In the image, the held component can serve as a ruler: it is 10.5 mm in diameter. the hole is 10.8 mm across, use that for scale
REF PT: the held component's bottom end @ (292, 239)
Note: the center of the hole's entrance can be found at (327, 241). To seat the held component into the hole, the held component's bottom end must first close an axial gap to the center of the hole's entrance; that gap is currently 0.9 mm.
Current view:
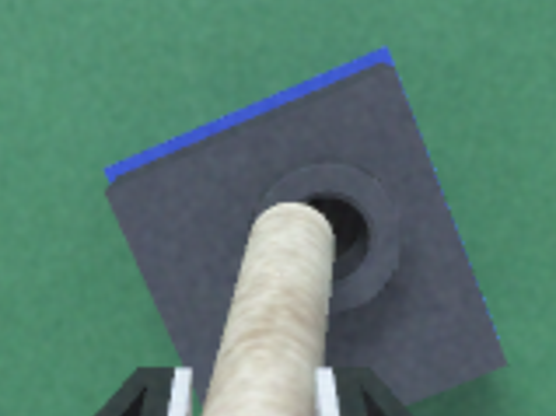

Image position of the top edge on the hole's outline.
(328, 197)

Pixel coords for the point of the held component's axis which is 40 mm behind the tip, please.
(266, 380)

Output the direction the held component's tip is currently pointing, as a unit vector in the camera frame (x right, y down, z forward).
[0.09, -0.45, 0.89]

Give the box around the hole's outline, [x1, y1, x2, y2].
[284, 197, 370, 283]

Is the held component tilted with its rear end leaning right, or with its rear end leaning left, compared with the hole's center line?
left

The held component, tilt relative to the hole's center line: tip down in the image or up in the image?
up

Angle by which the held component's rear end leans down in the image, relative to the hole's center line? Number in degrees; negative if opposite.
10

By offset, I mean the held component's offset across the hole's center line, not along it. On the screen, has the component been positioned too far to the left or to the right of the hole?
It has been positioned too far to the left.

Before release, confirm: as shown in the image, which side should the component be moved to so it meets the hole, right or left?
Right

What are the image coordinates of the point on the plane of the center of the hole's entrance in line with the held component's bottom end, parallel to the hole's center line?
(292, 238)
